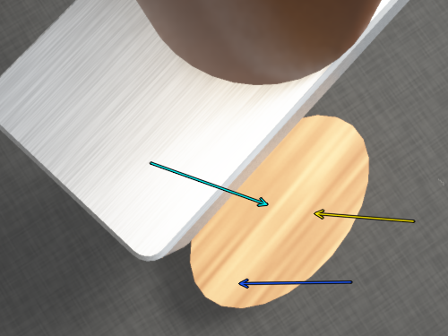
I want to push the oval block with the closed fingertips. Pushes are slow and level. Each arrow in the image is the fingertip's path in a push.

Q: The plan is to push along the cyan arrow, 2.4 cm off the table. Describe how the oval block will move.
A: It slides along with almost no turn.
